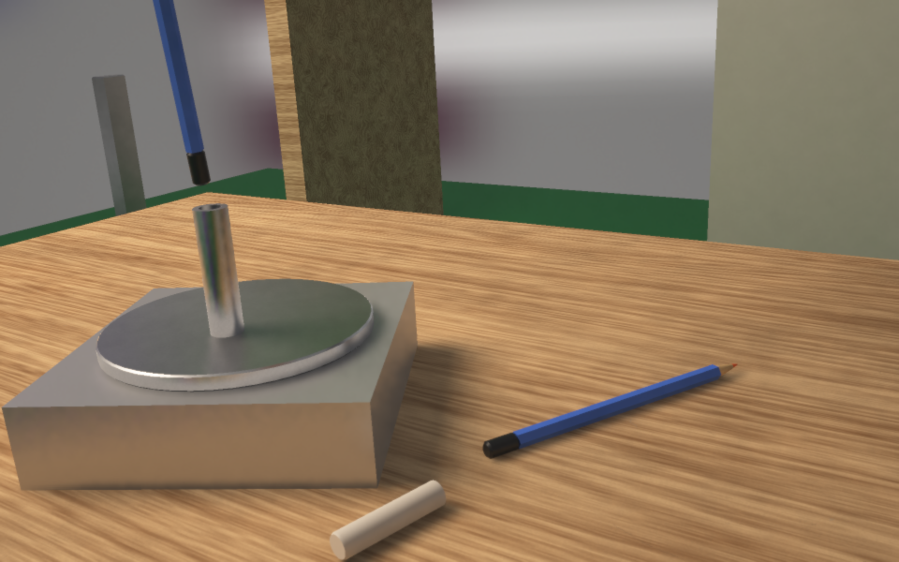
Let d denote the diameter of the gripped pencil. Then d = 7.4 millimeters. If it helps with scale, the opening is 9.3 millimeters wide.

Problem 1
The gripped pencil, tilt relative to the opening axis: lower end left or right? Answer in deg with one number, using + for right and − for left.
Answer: 4
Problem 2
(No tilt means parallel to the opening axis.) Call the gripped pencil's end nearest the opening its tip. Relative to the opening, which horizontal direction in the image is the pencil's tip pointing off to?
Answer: Right
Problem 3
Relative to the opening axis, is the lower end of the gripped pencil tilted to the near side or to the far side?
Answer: Far side
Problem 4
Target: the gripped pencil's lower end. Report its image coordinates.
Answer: [202, 183]
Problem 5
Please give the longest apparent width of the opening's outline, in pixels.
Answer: 23 px
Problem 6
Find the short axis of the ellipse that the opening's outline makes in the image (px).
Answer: 4 px
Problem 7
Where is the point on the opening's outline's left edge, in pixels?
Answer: [198, 208]
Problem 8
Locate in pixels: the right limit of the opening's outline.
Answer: [221, 206]
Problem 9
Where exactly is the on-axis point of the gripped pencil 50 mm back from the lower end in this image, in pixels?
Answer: [176, 62]
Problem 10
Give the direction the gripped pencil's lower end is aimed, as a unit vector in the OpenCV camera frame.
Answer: [0.07, 0.90, 0.43]
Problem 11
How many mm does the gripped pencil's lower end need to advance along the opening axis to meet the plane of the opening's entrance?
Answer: 10.1 mm
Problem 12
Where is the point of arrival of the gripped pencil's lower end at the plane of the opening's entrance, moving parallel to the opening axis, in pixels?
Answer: [205, 207]
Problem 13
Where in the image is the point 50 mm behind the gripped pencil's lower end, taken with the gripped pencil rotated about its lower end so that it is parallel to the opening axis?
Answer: [184, 59]
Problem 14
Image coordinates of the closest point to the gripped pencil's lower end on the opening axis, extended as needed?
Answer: [206, 183]
